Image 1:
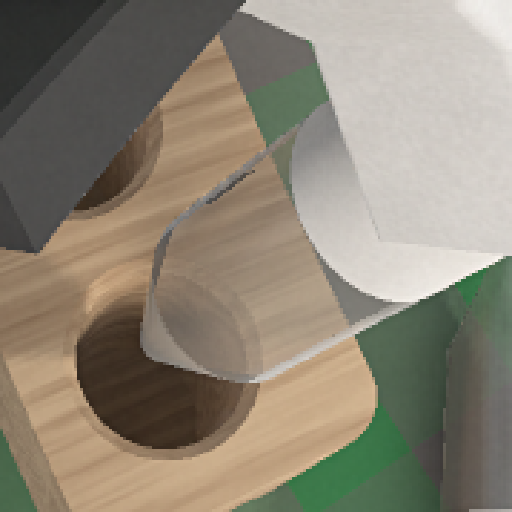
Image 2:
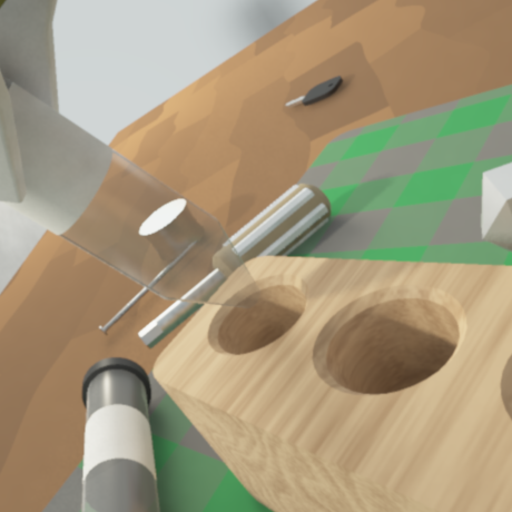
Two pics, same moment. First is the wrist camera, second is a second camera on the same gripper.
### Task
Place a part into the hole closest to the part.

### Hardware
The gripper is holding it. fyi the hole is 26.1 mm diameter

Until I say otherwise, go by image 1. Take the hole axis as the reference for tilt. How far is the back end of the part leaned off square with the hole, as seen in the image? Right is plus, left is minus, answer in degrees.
18°
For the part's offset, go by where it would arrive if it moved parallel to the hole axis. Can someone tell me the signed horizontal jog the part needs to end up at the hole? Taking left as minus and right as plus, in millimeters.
+1.6 mm
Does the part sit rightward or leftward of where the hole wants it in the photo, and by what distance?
Leftward, 1.6 mm
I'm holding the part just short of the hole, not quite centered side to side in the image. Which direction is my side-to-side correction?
Rightward.
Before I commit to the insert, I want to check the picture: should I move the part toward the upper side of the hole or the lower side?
Move it toward the lower side in the picture.
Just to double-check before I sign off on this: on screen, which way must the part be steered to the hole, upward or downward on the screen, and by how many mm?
Downward, 0.9 mm
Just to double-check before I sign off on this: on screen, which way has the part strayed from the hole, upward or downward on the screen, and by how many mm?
Upward, 0.9 mm
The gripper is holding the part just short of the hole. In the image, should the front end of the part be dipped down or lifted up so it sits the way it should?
up
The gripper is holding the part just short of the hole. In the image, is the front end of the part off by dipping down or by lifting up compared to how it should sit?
down
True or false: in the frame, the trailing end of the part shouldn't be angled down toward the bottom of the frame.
False
